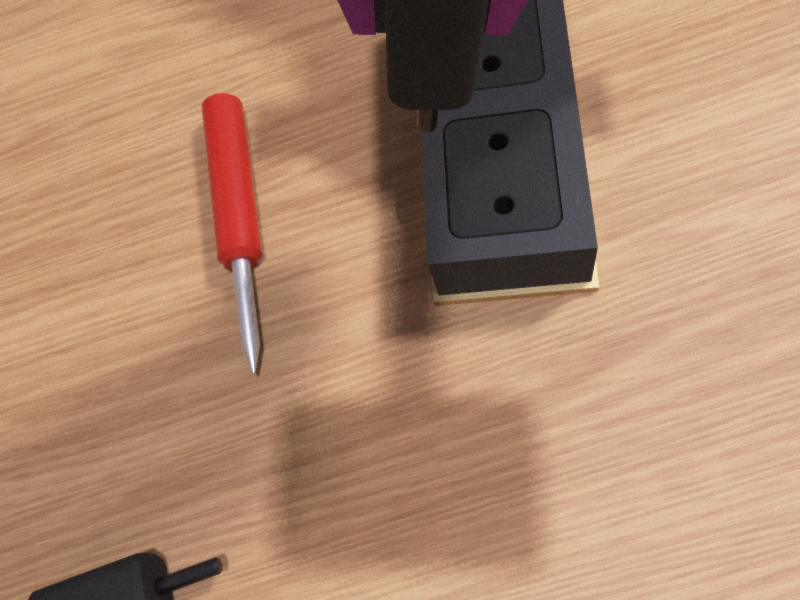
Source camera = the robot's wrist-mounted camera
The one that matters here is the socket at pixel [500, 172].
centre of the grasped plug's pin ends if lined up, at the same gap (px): (493, 99)
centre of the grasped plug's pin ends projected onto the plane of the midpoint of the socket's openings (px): (443, 162)
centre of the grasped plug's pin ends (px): (426, 89)
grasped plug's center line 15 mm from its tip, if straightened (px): (415, 44)
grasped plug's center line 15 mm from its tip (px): (428, 43)
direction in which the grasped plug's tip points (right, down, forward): [0.00, 0.35, 0.94]

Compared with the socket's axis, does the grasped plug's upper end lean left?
no

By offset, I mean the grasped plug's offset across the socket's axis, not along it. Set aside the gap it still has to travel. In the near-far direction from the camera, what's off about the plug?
It's too far from the camera.

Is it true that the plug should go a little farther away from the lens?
No

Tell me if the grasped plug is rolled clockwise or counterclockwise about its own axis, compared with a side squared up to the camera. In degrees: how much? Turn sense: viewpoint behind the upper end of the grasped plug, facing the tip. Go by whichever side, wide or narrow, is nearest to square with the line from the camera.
3° counterclockwise
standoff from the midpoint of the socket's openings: 31 mm
